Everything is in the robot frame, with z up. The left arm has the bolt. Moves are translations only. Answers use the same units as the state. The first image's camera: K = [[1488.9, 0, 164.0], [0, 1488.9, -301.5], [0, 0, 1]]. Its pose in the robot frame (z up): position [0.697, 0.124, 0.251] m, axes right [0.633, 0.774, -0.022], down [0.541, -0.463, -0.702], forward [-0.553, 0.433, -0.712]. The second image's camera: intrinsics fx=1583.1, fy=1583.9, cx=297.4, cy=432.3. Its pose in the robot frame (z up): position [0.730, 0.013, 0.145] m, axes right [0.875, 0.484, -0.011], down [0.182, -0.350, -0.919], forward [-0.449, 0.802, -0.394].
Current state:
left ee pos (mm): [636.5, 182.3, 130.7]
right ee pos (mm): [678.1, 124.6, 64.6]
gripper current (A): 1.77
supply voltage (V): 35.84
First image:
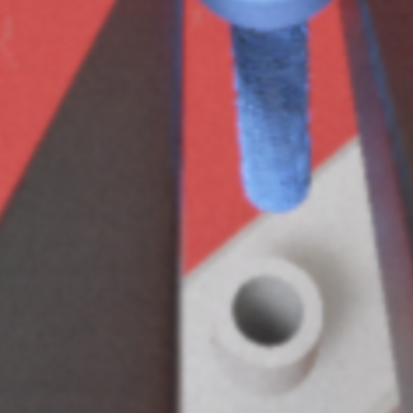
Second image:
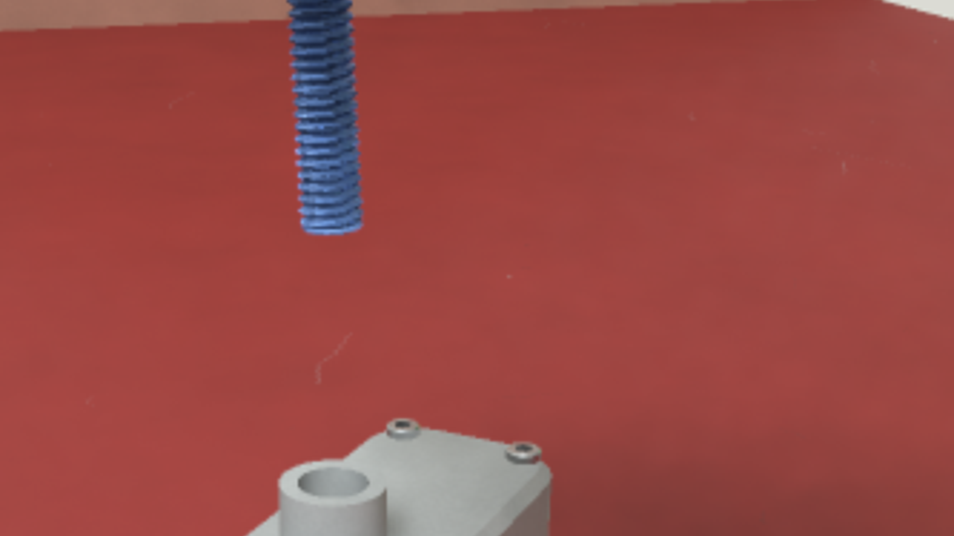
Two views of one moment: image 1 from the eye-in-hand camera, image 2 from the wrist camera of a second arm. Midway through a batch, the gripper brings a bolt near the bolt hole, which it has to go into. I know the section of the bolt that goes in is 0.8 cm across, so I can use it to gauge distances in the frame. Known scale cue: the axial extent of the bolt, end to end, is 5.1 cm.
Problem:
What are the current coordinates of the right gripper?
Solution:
[678.1, 124.6, 64.6]
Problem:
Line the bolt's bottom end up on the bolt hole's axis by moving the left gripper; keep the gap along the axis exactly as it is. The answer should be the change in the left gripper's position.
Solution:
[0.2, -0.4, 0.0]
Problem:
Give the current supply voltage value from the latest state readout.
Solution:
35.84 V
